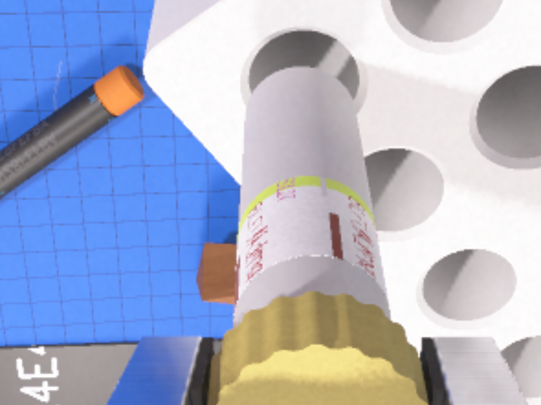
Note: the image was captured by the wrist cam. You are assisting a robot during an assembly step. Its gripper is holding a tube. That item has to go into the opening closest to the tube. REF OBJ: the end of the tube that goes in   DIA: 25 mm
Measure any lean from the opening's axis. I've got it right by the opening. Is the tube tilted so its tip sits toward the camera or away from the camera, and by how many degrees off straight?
Tip away from the camera, 10°
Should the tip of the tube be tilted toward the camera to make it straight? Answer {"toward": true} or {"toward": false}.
{"toward": true}
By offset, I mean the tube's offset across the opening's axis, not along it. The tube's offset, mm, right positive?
-1.0 mm
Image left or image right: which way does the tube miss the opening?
Image left
